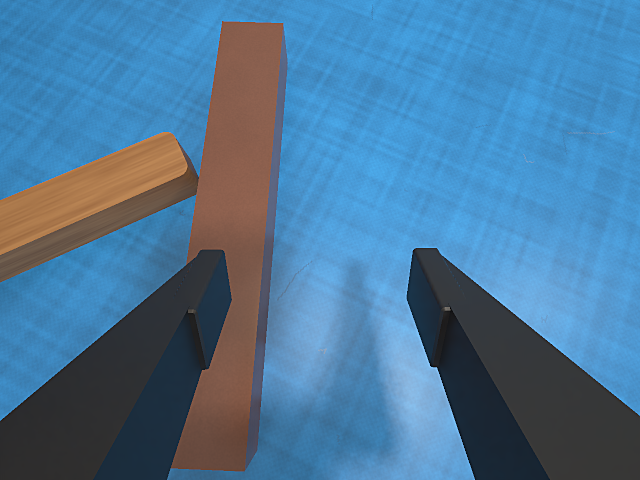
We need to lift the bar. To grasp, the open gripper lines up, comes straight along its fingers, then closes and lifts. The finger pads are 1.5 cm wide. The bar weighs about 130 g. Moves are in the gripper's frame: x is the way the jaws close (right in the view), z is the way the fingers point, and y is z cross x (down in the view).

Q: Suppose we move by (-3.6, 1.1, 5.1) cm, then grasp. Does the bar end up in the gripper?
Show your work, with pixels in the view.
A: Open fingertips: (171, 231) and (292, 230)
Their height above the table: 1.7 cm
Way in: clear.
The fingers overlap it by 1.9 cm from their tips.
Width at the pads: 3.0 cm
Once gripped, the pads press on it head-on.
Weight: about 130 g
Center of mass: (238, 215)
The pads can hold that.
Answer: Yes.

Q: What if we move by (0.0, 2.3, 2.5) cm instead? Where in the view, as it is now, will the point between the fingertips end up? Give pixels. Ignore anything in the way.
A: (319, 289)

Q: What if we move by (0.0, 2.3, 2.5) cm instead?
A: (319, 288)
